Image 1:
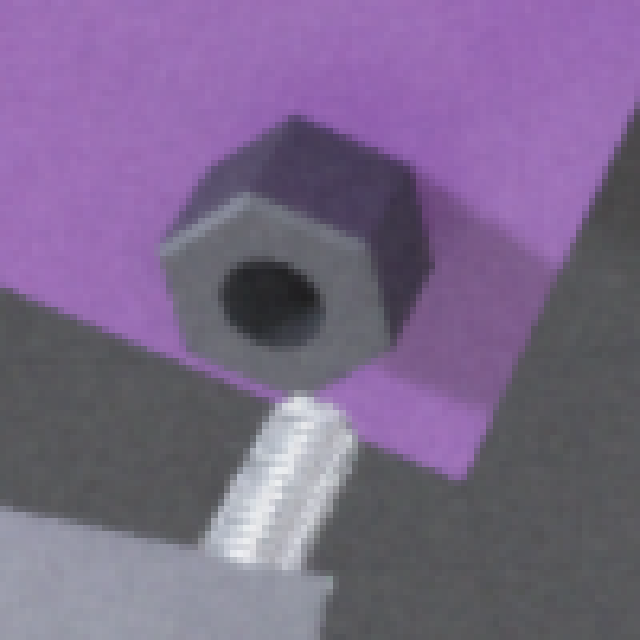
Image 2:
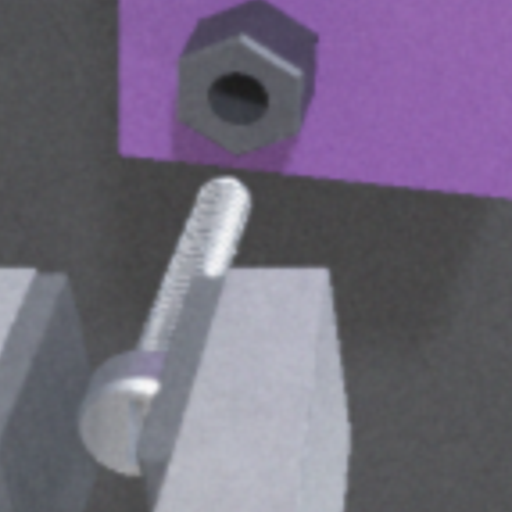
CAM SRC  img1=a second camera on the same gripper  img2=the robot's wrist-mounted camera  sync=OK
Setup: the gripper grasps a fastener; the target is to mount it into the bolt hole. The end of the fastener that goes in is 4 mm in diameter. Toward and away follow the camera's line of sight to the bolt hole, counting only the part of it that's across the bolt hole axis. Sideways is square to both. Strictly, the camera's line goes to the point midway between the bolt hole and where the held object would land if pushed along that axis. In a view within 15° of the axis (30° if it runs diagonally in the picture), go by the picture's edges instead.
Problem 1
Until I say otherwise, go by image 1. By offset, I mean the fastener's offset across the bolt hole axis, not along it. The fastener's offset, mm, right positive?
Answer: 4.2 mm
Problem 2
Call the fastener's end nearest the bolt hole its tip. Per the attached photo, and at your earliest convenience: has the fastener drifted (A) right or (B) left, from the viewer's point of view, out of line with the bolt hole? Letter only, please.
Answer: A
